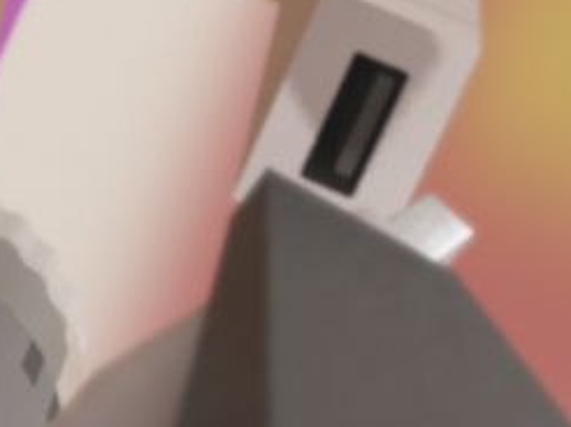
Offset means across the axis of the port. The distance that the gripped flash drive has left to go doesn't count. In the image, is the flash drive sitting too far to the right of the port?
Yes

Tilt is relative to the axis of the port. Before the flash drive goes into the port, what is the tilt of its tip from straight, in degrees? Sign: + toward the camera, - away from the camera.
-10°

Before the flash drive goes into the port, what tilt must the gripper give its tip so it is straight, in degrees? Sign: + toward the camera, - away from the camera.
+10°

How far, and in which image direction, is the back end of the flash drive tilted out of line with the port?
23° to the left

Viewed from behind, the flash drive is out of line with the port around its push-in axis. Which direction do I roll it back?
Counterclockwise

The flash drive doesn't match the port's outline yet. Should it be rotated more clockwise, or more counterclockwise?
It should be rotated more counterclockwise.

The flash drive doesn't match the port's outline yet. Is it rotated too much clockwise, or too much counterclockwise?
It's rotated too much clockwise.

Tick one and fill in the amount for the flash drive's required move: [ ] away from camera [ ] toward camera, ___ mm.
Toward camera, 6.9 mm

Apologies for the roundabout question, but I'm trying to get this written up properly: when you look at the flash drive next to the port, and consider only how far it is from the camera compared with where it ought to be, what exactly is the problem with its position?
It's too far from the camera

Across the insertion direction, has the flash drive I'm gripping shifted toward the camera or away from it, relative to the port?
It has shifted away from the camera.
